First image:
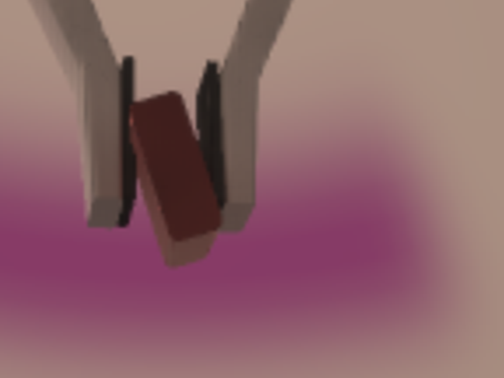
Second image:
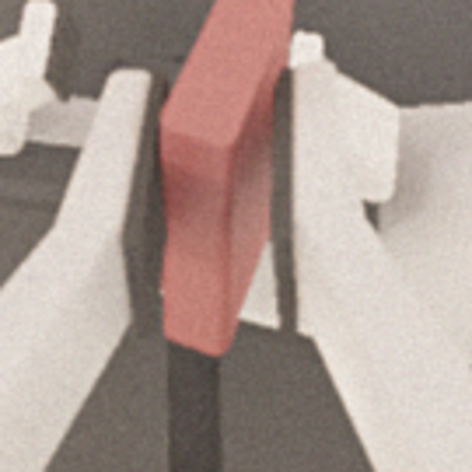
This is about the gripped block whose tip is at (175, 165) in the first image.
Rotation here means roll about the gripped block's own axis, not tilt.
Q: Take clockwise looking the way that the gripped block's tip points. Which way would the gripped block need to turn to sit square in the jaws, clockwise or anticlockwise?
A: anticlockwise
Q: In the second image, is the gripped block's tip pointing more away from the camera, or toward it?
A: away
